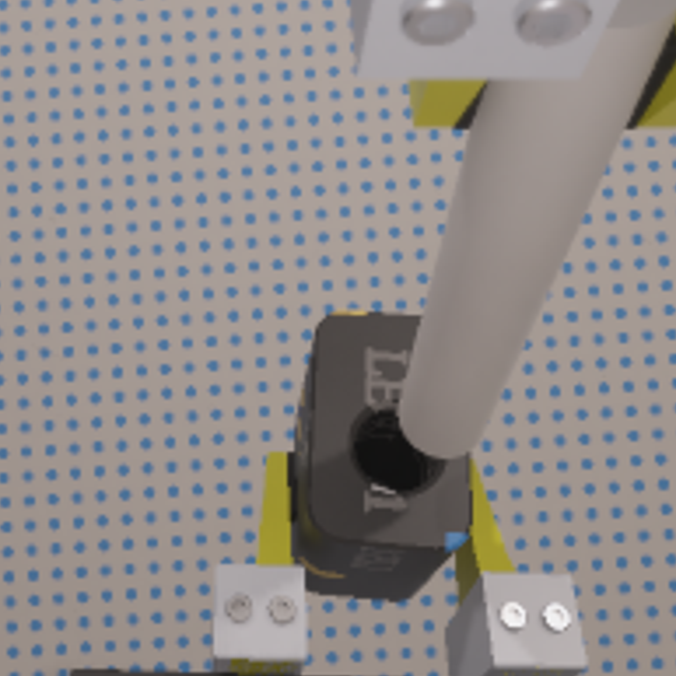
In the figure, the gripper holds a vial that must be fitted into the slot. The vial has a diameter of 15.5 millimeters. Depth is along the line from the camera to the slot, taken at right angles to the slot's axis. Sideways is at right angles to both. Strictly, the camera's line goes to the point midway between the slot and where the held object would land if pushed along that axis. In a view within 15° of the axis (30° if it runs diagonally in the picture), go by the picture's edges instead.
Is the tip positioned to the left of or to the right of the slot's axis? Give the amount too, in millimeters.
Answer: 4.4 mm right
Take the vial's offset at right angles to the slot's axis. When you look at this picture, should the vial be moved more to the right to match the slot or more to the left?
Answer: left
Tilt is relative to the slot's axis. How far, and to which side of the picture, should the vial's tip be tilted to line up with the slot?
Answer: 4° to the left
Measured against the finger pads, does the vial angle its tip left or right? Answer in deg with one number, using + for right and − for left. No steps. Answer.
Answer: 3
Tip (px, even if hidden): (441, 418)
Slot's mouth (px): (397, 446)
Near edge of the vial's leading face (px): (423, 450)
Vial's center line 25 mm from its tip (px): (461, 360)
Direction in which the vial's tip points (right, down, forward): [0.05, 0.56, 0.83]
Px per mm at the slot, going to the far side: 4.8
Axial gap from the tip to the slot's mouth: 21.4 mm
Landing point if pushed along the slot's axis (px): (420, 454)
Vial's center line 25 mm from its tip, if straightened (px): (471, 366)
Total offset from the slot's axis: 4.5 mm
